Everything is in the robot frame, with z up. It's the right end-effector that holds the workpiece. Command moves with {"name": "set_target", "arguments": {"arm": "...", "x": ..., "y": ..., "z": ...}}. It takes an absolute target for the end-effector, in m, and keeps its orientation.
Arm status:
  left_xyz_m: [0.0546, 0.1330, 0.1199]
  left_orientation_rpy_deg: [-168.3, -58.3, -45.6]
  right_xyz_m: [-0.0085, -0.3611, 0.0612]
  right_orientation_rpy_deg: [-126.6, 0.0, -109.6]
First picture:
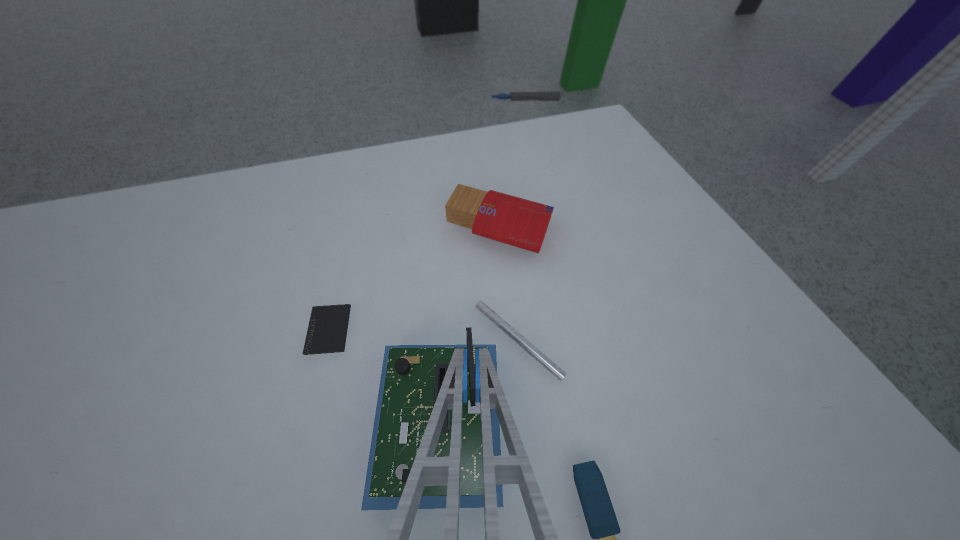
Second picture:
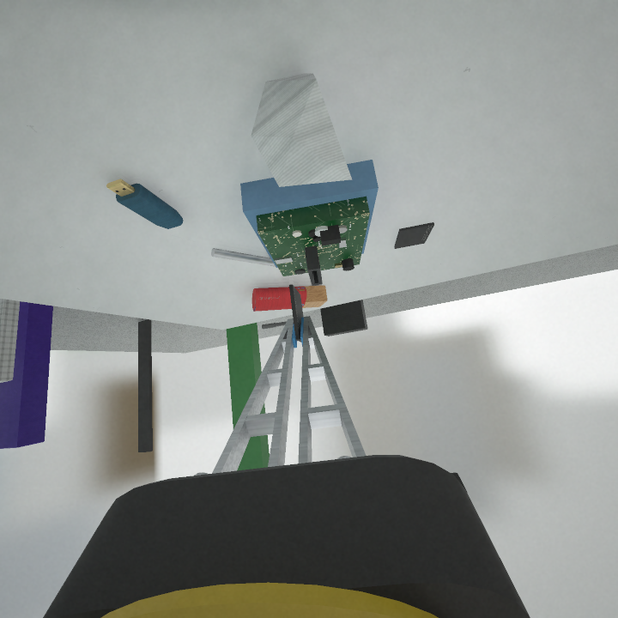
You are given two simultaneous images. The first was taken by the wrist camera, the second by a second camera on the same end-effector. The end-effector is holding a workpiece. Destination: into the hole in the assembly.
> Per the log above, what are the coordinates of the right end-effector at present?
[-0.0085, -0.3611, 0.0612]
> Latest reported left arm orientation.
[-168.3, -58.3, -45.6]
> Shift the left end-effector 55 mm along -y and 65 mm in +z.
{"name": "set_target", "arguments": {"arm": "left", "x": 0.0546, "y": 0.0780, "z": 0.1849}}
